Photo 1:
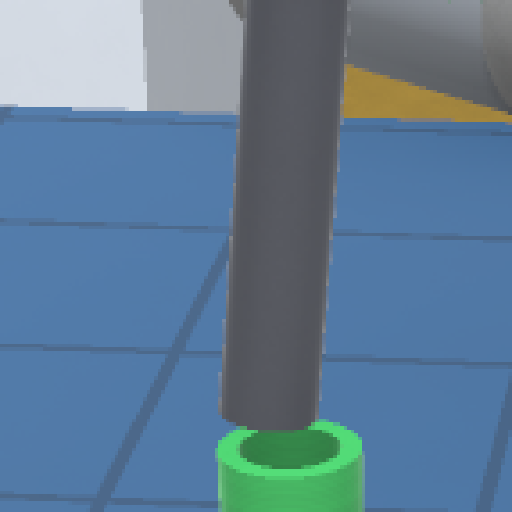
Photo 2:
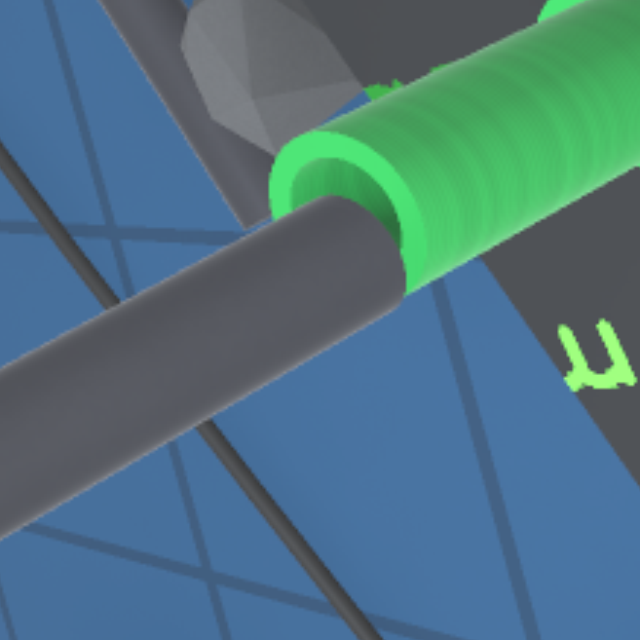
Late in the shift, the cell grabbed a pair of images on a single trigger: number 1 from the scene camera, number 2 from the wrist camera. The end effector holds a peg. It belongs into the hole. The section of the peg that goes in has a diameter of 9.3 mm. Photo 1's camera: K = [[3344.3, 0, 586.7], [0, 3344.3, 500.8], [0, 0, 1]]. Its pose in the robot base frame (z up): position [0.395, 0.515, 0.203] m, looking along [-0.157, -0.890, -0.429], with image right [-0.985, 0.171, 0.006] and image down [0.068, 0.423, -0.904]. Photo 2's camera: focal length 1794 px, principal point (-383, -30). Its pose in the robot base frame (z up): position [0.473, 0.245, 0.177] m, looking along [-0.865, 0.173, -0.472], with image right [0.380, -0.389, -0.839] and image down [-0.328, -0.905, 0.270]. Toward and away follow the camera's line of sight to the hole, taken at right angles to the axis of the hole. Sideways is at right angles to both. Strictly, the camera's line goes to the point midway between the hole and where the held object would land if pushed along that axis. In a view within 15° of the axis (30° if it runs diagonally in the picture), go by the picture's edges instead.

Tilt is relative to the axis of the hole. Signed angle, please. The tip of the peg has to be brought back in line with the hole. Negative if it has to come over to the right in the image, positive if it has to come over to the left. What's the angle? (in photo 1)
-6°
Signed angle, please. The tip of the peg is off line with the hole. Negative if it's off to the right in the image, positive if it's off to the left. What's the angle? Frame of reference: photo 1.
6°
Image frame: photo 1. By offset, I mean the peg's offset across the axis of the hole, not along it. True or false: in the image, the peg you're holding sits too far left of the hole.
True
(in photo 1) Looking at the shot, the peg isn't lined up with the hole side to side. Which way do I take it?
Right
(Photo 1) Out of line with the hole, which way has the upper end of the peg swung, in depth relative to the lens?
Away from the lens
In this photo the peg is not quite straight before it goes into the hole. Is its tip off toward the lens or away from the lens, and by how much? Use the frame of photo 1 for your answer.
Toward the lens, 2°
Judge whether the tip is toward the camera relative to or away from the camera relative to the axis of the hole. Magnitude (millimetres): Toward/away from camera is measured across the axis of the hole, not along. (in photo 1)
away, 2.1 mm
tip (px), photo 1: (268, 413)
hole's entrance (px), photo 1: (289, 447)
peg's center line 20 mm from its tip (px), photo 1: (283, 209)
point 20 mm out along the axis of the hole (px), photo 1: (282, 247)
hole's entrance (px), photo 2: (344, 218)
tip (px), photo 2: (352, 254)
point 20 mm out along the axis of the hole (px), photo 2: (156, 315)
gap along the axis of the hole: 2.6 mm
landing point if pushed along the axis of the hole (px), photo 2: (375, 242)
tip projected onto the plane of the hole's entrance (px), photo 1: (269, 439)
